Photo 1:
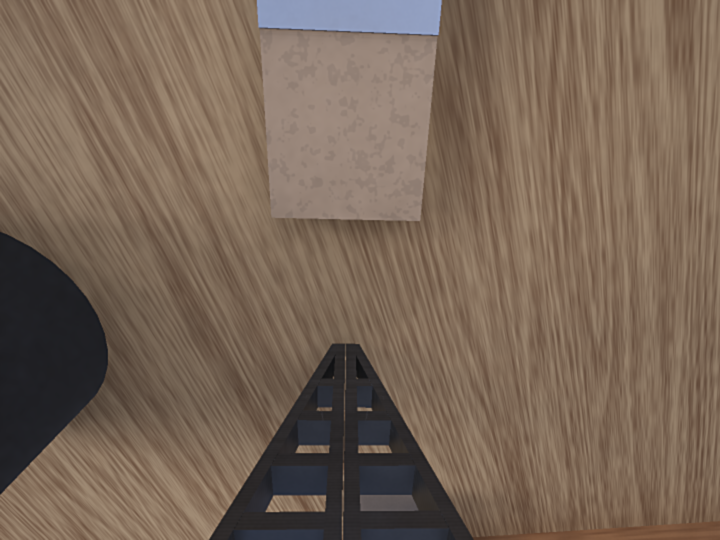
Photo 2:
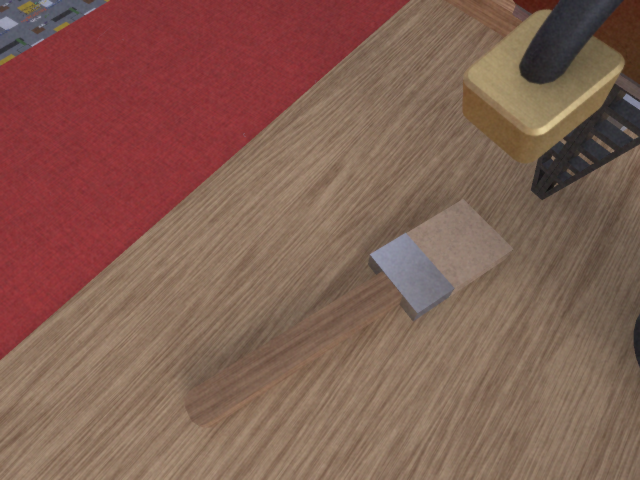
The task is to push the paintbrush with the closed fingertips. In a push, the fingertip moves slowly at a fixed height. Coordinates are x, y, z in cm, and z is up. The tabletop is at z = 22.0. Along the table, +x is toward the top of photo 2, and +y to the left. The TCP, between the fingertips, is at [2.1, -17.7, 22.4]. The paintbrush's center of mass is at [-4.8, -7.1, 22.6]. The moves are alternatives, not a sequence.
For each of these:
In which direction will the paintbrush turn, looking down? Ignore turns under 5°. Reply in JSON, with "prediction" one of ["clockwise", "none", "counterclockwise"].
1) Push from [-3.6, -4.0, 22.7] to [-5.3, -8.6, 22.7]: {"prediction": "none"}
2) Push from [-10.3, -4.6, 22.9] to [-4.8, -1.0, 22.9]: {"prediction": "clockwise"}
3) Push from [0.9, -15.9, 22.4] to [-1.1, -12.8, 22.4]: {"prediction": "none"}
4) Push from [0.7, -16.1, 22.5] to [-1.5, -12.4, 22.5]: {"prediction": "none"}
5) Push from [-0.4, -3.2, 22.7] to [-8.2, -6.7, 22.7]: {"prediction": "counterclockwise"}
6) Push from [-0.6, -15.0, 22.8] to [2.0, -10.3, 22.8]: {"prediction": "counterclockwise"}
